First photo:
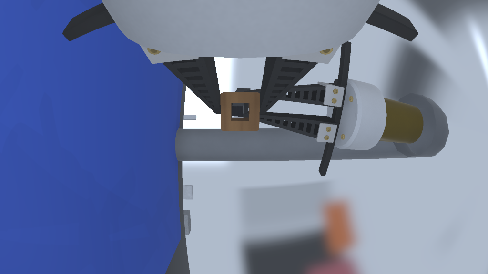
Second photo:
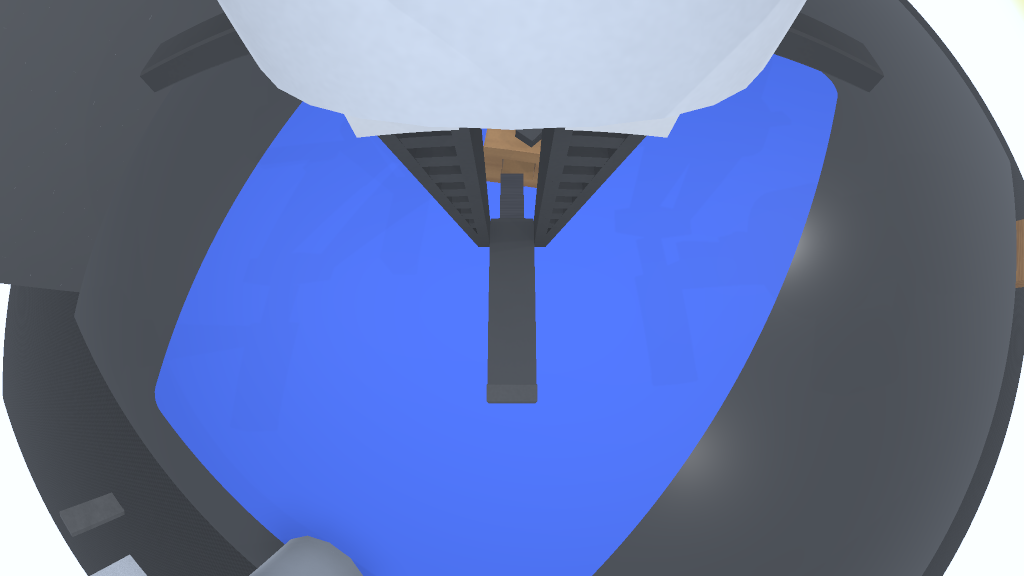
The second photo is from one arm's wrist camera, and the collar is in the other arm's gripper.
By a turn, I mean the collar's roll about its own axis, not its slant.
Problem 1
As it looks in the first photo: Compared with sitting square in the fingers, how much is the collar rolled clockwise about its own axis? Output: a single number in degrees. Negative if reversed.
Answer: 0

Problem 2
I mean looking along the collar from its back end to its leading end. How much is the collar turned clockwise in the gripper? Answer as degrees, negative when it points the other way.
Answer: 0
